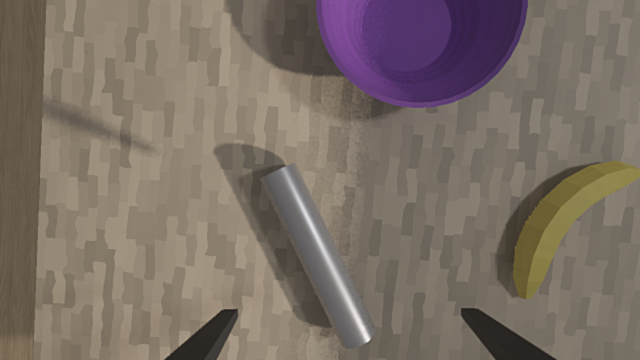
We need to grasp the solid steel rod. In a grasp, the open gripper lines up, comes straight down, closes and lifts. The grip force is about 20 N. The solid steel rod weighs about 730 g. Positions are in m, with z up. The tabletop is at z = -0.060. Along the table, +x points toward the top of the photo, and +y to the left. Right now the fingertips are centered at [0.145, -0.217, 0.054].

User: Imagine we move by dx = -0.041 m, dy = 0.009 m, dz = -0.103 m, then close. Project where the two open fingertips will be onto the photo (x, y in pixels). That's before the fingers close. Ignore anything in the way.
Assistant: [262, 302] and [392, 301]

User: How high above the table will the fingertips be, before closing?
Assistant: 0.010 m

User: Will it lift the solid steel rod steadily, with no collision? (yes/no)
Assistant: no

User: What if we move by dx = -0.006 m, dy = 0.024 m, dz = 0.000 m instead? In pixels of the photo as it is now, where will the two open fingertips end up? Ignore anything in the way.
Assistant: [186, 325] and [407, 324]

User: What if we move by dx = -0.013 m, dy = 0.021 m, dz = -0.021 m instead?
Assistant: [210, 317] and [403, 317]

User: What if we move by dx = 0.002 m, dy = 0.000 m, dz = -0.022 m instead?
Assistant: [249, 288] and [443, 288]

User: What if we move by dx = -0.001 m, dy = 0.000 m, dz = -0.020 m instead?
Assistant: [248, 296] and [445, 295]
